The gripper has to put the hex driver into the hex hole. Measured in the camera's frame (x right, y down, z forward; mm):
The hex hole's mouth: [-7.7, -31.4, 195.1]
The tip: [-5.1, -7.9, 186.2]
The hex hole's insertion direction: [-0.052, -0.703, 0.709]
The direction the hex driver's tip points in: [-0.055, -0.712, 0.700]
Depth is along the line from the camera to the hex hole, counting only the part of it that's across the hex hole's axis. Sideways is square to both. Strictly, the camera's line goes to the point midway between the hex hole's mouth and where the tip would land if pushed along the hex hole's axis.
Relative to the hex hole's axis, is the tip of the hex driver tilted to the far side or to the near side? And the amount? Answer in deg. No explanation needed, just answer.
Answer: Near side, 1°
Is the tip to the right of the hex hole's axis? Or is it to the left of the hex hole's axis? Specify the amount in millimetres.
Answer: Right, 1.3 mm
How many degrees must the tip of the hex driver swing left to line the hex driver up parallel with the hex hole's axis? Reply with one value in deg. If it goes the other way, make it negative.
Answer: 0
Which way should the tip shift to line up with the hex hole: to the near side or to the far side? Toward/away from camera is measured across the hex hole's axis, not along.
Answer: Near side
